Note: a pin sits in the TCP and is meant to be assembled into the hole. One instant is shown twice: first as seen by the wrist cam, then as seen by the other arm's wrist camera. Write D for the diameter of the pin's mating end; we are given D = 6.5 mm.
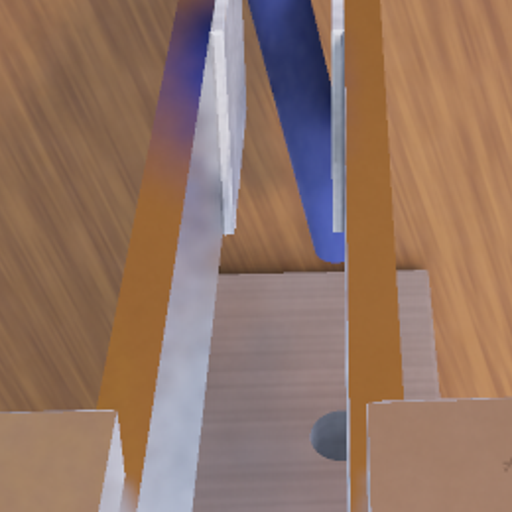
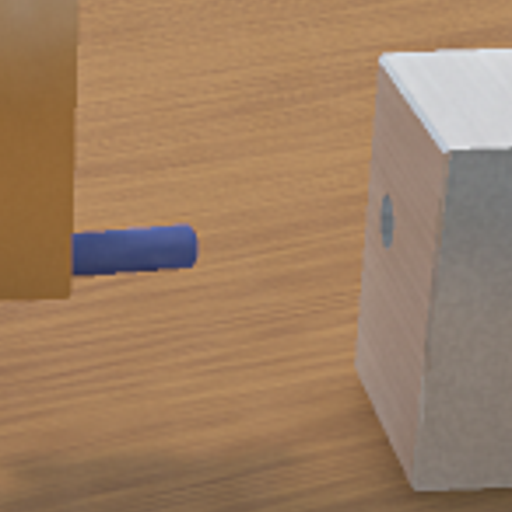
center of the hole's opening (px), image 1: [342, 435]
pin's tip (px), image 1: [341, 246]
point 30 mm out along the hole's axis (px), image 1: [341, 252]
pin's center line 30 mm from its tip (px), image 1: [290, 42]
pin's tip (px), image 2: [192, 246]
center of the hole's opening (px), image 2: [387, 221]
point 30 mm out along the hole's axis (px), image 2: [184, 230]
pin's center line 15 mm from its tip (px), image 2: [94, 253]
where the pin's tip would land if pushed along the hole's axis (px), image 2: [385, 237]
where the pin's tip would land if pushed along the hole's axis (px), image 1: [342, 419]
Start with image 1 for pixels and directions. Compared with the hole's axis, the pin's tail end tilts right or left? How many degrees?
left, 11°
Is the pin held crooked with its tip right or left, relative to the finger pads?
right
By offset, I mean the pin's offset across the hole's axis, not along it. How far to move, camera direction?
2.5 mm toward the camera.
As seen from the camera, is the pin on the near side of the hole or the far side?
far
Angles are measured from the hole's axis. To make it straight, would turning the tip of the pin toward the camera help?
Yes
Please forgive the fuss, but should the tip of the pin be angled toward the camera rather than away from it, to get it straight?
Yes
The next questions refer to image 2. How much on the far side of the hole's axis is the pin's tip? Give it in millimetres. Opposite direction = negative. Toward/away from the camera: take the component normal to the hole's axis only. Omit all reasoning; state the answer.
1.0
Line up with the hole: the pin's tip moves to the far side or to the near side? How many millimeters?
near side, 1.0 mm
